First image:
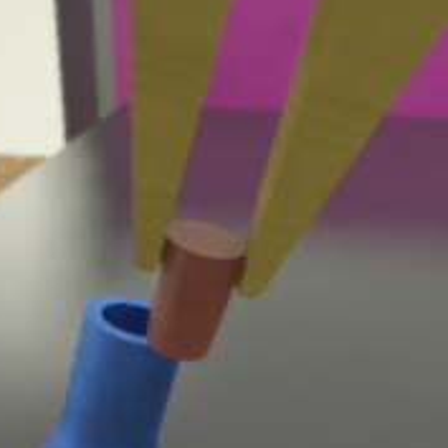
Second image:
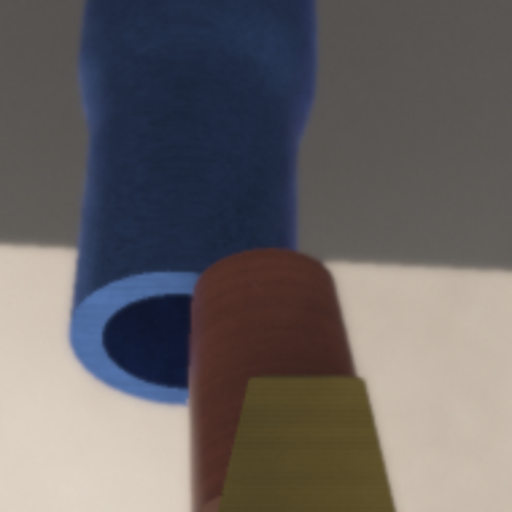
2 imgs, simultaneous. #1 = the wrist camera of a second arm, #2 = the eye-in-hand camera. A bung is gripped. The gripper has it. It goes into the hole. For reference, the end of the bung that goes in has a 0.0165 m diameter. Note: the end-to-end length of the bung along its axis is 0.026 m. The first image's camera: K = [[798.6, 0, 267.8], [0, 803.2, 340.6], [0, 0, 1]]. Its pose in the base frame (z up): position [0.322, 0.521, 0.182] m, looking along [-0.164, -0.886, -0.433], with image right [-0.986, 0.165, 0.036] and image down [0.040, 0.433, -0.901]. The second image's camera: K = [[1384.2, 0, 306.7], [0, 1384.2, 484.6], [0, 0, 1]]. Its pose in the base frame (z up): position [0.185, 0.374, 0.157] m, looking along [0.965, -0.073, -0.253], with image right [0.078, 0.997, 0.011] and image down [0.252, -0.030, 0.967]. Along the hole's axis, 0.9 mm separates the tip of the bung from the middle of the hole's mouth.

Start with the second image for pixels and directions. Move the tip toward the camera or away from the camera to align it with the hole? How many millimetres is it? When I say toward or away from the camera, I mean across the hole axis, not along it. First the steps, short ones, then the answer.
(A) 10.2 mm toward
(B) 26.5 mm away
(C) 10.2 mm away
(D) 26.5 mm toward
The second image: tip at x=264, y=293, hole at x=183, y=343
The first image: tip at x=178, y=342, hole at x=137, y=319
Let g be the gap along the axis, d the offset away from the second image's camera, and s the offset to the right in the second image
s ≈ 8.0 mm
In the second image it looks -5.4 mm out along the axis: 0.81 g + 0.58 d - 0.02 s = -5.4
In the first image it looks 10.0 mm across the axis (right is positive): -1.0 d - 0.03 s = 10.0
Solving: g = 0.9 mm, d = -10.2 mm
Answer: C
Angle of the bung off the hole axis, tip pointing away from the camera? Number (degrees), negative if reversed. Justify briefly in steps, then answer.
Tip at x=264, y=293
10 mm back along its center line: x=272, y=378
If it were straight, that would be at x=262, y=377
The difference has a component of 1.3 px away from the camera
At about 5.97 px/mm, that's 1.3 / 5.97 = 0.2 mm
Its back end leans asin(0.2 / 10) = 1° that way, so its tip points toward the camera
Answer: -1
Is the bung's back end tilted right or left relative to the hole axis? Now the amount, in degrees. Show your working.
Tip at x=264, y=293
10 mm back along its center line: x=272, y=378
If it were straight, that would be at x=262, y=377
The difference has a component of 10.1 px right
At about 10.5 px/mm, that's 10.1 / 10.5 = 1.0 mm
Its back end leans asin(1.0 / 10) = 6° that way, so its tip points left
Answer: 6° right
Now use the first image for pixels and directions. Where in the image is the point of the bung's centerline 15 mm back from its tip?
x=194, y=283
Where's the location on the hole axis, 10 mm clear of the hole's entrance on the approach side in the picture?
x=147, y=280
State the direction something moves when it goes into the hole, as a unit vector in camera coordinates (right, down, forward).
[-0.30, 0.87, 0.38]
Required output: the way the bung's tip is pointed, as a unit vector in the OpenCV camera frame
[-0.28, 0.84, 0.47]
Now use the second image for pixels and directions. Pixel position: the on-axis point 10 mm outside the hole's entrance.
x=178, y=424
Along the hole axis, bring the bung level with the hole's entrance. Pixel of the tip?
x=264, y=286
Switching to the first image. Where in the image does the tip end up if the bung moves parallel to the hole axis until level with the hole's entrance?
x=177, y=346
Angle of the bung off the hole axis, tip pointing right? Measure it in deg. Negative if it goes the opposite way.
1
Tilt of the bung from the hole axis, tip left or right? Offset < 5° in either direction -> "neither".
neither
